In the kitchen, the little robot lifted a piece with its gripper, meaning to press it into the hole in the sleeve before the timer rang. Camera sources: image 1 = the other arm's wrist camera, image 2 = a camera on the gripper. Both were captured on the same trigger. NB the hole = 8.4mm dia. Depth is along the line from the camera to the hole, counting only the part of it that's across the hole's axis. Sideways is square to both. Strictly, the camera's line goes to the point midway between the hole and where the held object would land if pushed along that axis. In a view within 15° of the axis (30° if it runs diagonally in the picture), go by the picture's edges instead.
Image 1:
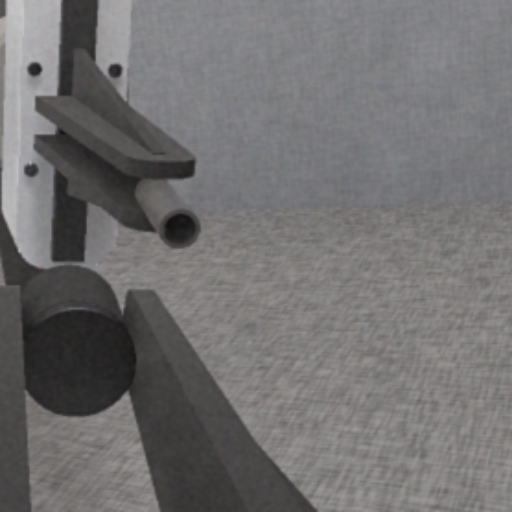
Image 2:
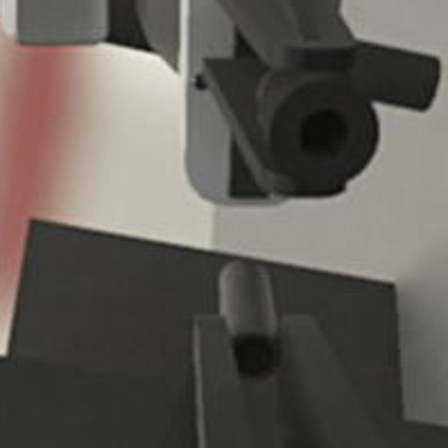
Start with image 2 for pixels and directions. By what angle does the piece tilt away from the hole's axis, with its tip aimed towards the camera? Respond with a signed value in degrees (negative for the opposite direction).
-2

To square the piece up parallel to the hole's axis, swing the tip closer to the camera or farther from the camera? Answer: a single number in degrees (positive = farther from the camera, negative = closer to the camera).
-2

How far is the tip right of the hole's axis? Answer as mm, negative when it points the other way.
-20.5

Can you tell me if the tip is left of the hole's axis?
Yes

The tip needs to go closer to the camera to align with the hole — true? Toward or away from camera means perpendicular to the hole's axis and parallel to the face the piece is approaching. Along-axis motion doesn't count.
Yes

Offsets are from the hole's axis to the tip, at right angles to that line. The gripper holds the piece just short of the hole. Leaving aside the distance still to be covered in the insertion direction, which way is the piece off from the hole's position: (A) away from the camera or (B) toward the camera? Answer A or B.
A

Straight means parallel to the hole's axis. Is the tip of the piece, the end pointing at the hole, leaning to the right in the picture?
Yes

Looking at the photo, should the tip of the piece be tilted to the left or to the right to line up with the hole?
To the left.

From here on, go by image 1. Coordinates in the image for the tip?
(179, 229)

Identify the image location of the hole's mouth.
(67, 313)

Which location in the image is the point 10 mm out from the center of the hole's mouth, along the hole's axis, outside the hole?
(64, 296)

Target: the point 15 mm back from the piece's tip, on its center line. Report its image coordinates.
(165, 208)

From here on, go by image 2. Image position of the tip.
(244, 281)

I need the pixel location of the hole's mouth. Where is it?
(324, 135)

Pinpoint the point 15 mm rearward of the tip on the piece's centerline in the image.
(247, 316)

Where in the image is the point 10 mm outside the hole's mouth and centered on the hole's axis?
(333, 151)

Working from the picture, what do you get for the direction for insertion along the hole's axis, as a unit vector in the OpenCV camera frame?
[-0.03, -0.39, 0.92]

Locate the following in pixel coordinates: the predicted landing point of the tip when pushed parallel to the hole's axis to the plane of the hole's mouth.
(238, 255)

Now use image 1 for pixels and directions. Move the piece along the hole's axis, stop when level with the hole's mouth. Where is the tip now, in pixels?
(192, 245)

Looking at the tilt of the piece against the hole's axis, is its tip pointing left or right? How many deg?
0 degrees
